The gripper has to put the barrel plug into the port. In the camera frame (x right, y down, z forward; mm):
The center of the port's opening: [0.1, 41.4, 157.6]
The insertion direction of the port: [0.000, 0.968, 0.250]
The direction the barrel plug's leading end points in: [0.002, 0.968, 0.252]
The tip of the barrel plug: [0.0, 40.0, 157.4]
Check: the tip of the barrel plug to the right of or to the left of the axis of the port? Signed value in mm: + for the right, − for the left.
-0.1

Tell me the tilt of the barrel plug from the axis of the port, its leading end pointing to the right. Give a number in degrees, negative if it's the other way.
0.1

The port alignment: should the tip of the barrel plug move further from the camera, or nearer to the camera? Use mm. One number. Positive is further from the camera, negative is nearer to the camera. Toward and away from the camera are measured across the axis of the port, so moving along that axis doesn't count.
-0.2
